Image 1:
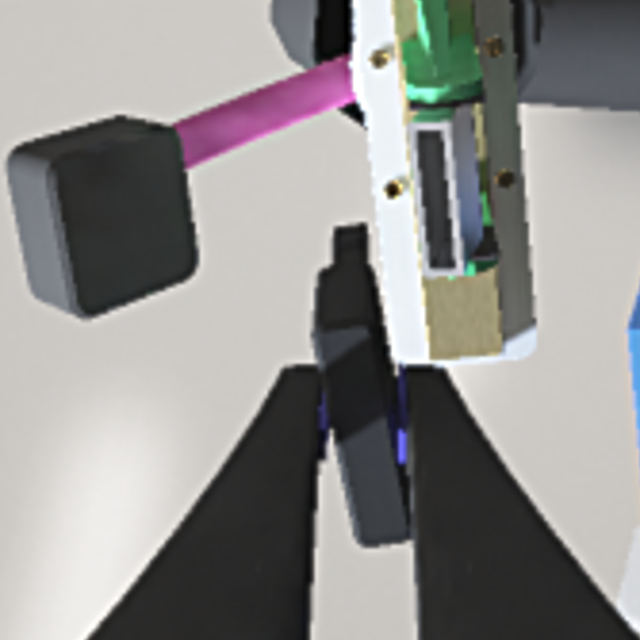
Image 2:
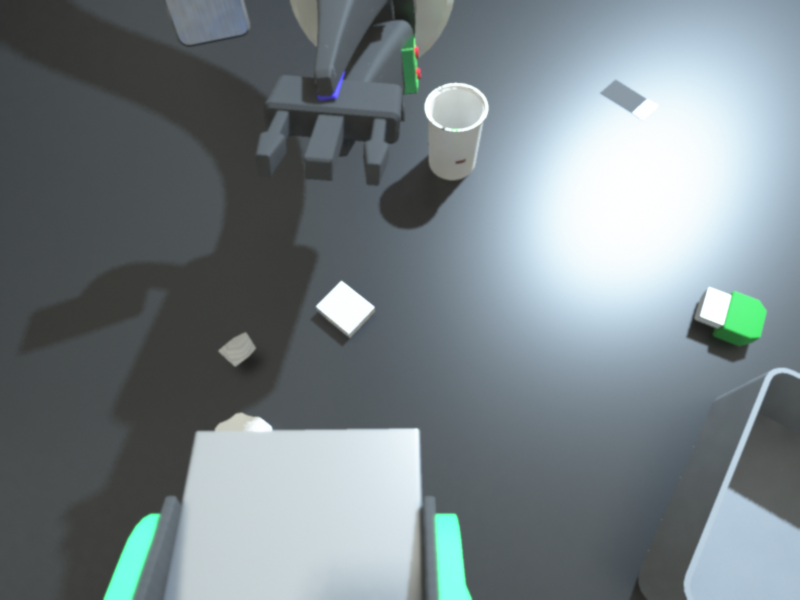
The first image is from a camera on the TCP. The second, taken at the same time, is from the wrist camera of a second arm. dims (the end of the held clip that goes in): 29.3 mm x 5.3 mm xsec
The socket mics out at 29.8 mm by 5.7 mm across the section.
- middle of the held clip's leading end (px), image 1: (364, 301)
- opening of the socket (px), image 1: (435, 200)
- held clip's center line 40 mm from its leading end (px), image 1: (365, 433)
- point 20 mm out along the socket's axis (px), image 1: (413, 234)
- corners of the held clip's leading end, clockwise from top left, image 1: (332, 227), (366, 221), (395, 372), (363, 377)
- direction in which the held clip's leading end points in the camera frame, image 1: [0.00, -0.31, 0.95]
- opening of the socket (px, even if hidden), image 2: (311, 439)
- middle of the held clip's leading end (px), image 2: (318, 170)
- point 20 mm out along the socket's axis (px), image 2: (320, 326)
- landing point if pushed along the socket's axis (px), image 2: (292, 443)
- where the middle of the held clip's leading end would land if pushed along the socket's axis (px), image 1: (440, 185)
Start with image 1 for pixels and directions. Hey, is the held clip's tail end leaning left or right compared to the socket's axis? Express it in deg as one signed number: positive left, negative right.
-14.9
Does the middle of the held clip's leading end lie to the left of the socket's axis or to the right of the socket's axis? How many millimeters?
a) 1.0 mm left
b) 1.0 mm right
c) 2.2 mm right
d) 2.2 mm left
b
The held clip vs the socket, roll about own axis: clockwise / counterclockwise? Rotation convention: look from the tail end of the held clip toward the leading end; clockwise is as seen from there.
counterclockwise
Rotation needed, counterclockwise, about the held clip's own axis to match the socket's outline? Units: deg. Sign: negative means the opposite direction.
-3.6
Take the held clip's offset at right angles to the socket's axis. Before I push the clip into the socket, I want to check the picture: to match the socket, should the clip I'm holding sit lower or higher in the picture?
lower
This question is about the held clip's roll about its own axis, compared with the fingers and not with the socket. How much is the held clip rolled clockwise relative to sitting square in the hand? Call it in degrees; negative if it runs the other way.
-10.3
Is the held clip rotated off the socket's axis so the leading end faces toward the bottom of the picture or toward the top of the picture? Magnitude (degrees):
up, 1.1°
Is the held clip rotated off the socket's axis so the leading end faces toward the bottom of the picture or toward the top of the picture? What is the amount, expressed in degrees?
up, 1.1°
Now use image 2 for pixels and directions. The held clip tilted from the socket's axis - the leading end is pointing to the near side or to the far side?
near side
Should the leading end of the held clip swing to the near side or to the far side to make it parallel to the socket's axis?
far side
